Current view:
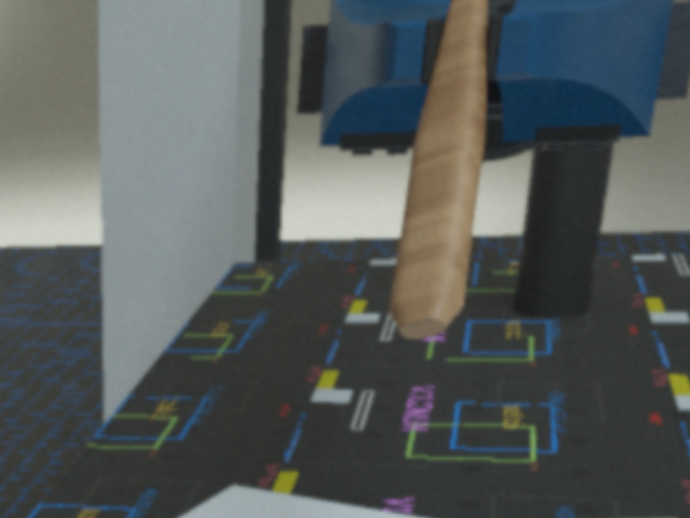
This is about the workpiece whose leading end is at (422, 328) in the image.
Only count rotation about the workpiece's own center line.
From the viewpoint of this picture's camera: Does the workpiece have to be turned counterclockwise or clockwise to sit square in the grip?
clockwise
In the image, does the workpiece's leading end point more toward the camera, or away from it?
toward
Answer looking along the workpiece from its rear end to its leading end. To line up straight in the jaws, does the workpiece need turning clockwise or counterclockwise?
counterclockwise
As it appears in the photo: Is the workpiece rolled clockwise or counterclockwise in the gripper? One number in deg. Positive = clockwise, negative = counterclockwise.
-26
